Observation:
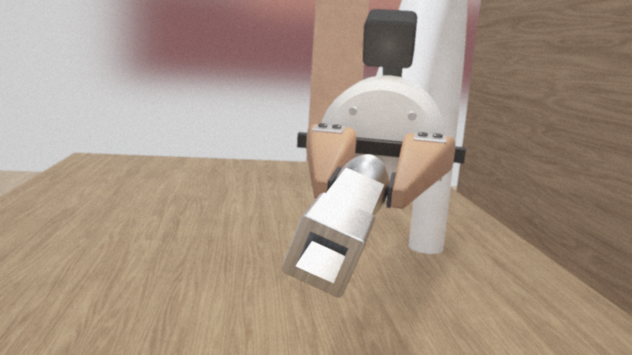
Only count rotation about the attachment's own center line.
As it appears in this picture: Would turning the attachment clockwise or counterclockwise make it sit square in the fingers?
counterclockwise
